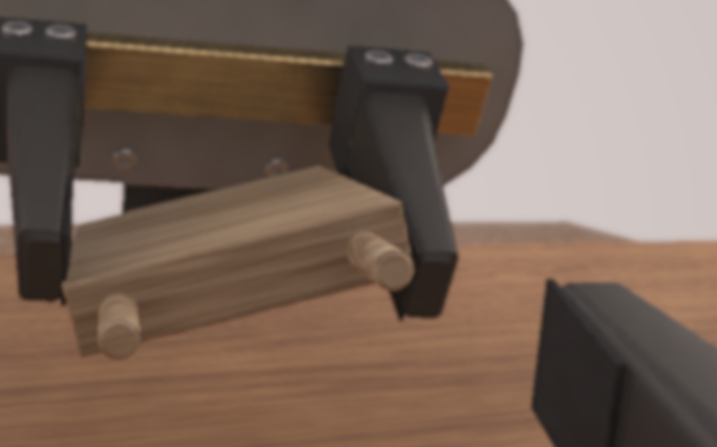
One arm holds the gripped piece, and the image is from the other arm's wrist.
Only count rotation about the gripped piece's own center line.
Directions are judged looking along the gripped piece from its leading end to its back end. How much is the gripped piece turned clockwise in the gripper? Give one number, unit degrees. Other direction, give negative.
-17

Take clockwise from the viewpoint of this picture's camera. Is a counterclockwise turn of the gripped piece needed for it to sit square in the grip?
no

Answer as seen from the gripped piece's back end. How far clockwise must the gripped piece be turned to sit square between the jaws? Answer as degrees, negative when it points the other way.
-17

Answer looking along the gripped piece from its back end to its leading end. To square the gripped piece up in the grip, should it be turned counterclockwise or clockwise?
counterclockwise
